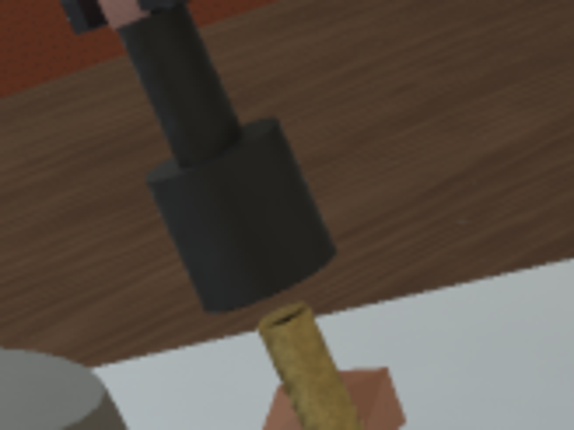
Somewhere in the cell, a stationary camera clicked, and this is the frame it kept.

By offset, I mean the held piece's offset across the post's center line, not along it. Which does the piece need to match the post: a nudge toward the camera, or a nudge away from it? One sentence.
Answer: It needs a nudge away from the camera.
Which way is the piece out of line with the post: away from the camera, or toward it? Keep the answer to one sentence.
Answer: It is out of line toward the camera.
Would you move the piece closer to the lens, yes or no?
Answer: No
